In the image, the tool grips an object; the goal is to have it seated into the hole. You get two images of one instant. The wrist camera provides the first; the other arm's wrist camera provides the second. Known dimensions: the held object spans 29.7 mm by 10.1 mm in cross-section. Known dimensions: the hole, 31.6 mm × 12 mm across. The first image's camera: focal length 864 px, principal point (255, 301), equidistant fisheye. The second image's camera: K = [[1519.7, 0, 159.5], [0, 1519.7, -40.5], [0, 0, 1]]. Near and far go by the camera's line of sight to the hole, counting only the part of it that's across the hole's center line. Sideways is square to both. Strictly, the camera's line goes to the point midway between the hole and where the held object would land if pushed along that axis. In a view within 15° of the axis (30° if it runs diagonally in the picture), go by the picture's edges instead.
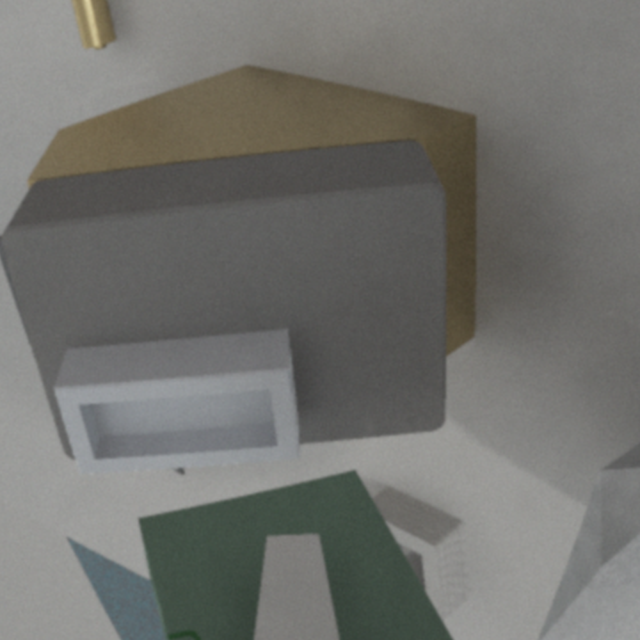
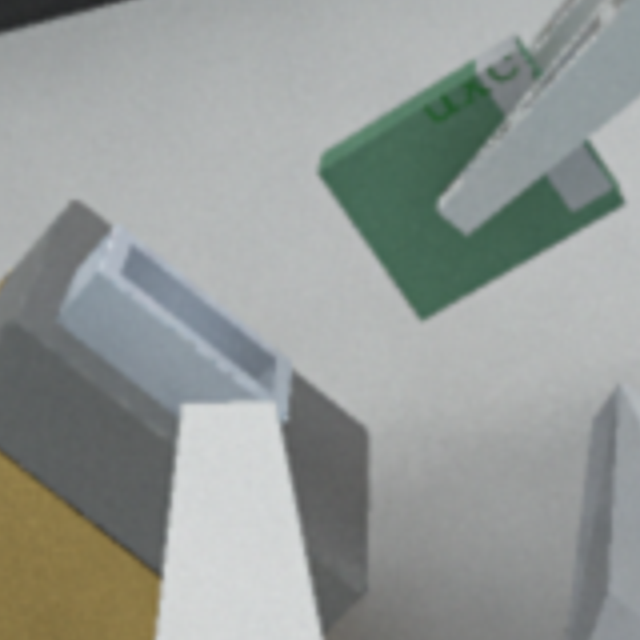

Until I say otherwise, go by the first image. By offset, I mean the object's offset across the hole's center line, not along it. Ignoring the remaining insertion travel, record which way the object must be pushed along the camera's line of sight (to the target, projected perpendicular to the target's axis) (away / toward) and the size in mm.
Away, 7.1 mm

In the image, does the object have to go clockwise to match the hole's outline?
No.

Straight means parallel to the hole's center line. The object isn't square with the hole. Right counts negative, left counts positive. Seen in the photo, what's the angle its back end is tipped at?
-16°

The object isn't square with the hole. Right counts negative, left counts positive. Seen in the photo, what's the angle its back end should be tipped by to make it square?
16°

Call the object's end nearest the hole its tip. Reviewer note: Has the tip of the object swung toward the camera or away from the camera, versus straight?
The tip has swung 3° away from the camera.

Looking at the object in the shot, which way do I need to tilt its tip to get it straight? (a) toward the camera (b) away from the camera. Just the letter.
a

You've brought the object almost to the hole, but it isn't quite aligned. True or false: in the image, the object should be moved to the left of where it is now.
True

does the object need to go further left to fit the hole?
yes
